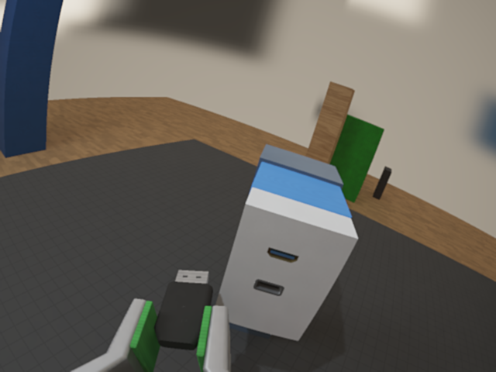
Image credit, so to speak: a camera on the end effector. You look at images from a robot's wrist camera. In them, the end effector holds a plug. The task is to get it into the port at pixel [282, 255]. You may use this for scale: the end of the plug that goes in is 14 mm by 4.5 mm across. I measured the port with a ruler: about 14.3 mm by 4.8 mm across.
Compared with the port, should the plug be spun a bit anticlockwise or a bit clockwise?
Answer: clockwise

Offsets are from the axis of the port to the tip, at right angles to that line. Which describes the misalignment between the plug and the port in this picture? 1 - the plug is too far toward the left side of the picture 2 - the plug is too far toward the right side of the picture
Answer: 1

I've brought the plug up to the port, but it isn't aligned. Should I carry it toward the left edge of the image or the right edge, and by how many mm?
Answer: The right edge, 35.8 mm

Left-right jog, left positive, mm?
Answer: -35.8 mm

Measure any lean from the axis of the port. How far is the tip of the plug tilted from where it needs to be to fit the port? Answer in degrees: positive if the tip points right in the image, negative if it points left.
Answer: -9°

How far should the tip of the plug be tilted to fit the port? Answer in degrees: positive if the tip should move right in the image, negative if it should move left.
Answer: +9°

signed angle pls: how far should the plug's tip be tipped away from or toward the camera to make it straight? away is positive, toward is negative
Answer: +2°

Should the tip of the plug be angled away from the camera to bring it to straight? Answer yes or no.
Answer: yes

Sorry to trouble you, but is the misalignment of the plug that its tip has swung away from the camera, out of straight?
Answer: No

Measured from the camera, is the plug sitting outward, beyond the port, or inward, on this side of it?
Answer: Outward

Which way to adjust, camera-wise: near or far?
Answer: Near.
